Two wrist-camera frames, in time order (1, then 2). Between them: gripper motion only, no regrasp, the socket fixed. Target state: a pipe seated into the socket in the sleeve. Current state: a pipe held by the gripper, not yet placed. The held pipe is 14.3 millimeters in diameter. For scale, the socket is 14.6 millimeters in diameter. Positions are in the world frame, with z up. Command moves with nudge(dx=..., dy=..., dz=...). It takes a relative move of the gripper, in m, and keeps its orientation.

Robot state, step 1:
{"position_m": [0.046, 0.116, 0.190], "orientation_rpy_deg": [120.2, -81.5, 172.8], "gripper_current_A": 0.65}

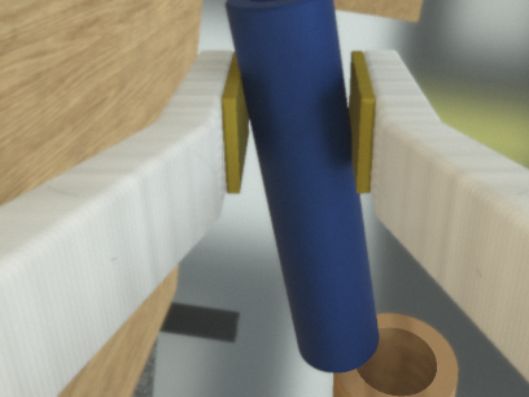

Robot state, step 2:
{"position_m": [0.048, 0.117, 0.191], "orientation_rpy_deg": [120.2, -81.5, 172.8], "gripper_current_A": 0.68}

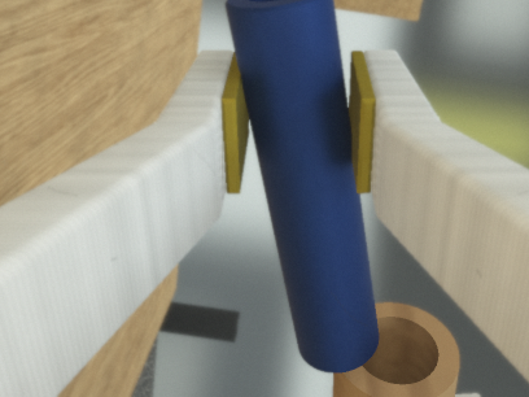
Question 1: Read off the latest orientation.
[120.2, -81.5, 172.8]
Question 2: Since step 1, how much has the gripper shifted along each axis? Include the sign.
[0.002, 0.001, 0.001]
